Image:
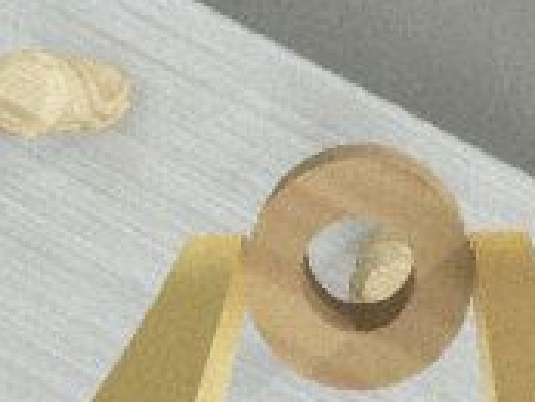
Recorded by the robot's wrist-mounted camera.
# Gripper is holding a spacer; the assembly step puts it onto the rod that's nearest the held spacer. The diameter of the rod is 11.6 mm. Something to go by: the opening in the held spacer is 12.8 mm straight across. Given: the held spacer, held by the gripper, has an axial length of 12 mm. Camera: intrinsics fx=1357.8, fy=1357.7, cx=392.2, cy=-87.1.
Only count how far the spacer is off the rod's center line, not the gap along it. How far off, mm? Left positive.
3.7 mm

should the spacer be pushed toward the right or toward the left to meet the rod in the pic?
toward the right

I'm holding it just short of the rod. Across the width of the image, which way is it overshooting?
To the left.

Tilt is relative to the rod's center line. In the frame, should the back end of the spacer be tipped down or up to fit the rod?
up

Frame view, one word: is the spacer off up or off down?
up

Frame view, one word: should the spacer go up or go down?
down
